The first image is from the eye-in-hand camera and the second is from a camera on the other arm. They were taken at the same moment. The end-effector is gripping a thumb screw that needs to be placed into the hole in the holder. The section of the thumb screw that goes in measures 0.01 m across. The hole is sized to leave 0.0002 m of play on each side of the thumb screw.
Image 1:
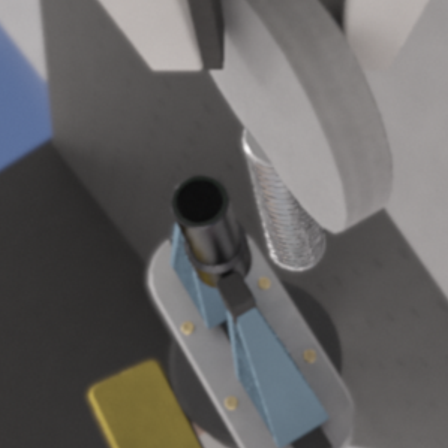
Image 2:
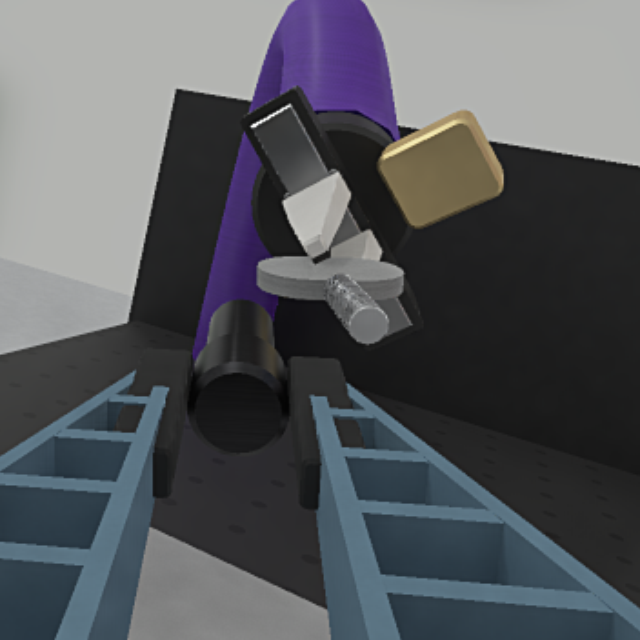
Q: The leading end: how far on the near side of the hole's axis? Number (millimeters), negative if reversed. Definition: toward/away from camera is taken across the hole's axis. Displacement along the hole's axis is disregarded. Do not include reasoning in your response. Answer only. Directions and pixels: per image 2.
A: -15.6

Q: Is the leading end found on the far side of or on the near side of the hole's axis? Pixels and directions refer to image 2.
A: far side

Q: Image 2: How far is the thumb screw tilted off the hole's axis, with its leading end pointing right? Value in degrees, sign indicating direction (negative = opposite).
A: +6.0

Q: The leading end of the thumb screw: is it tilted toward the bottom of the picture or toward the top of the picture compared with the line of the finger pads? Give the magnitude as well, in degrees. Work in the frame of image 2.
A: down, 4.4°
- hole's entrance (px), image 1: (199, 201)
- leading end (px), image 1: (297, 245)
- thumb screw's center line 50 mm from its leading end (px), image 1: (264, 47)
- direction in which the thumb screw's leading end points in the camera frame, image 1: [0.08, 0.39, 0.92]
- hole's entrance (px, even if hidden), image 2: (241, 329)
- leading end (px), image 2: (369, 325)
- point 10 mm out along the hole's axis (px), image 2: (241, 314)
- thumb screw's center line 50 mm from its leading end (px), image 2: (327, 275)
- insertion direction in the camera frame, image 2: [-0.12, 0.22, -0.97]
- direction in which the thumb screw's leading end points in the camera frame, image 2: [-0.02, 0.20, -0.98]
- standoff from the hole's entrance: 30.2 mm
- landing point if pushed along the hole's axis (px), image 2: (390, 373)
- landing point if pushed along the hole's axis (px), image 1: (302, 296)

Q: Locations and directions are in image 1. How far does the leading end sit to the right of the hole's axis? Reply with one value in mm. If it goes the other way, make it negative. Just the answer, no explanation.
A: +16.0

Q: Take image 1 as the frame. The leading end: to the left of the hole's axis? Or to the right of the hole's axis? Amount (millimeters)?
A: right, 16.0 mm
